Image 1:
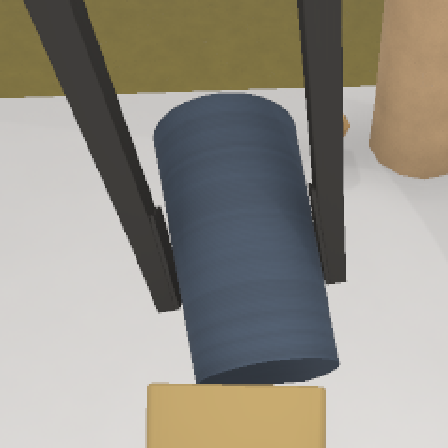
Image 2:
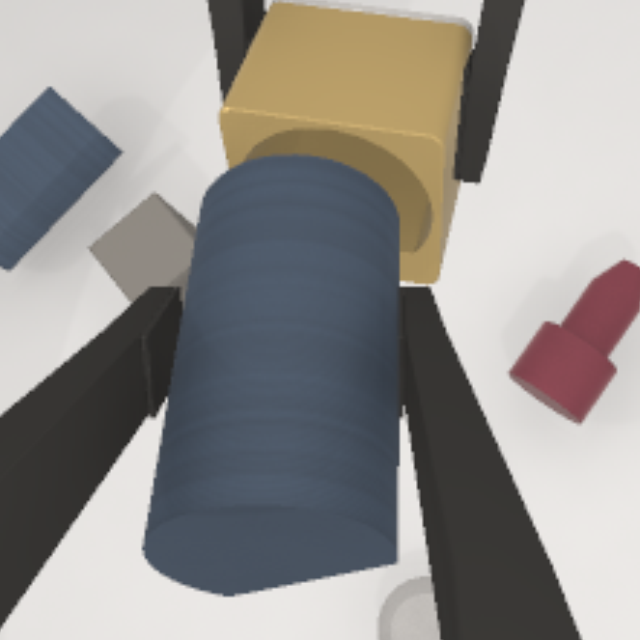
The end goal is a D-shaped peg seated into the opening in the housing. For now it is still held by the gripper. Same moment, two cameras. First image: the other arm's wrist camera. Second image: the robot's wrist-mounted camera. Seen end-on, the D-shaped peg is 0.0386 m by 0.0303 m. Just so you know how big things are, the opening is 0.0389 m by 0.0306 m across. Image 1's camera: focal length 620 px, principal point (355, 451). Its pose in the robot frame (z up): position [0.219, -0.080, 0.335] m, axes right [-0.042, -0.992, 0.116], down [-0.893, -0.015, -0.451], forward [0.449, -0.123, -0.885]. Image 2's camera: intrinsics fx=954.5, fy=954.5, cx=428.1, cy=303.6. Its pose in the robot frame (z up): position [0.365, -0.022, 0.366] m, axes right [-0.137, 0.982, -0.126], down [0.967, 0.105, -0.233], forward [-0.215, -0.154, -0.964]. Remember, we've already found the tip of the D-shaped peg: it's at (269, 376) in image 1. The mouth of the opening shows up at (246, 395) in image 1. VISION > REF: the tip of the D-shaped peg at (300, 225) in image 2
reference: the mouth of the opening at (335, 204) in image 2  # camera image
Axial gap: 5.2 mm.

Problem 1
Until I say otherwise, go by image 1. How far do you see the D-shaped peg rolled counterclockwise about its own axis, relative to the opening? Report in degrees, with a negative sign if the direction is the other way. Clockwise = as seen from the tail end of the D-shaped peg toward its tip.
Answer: 27
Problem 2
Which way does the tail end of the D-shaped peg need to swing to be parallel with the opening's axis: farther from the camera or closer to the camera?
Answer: Closer
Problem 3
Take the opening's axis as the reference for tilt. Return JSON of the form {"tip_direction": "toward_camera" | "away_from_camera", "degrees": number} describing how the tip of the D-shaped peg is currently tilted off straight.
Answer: {"tip_direction": "toward_camera", "degrees": 3}
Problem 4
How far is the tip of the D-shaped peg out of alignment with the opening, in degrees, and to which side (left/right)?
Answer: 11 degrees, right
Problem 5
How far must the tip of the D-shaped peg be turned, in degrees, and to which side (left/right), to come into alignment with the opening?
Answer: 11 degrees, left
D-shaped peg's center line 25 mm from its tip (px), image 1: (253, 287)
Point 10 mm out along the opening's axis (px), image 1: (247, 357)
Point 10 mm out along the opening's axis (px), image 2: (322, 241)
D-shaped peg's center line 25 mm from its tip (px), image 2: (291, 330)
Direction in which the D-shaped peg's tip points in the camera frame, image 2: [-0.01, -0.81, 0.59]
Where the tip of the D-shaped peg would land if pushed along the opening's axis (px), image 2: (307, 206)
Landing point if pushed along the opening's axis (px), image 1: (268, 396)
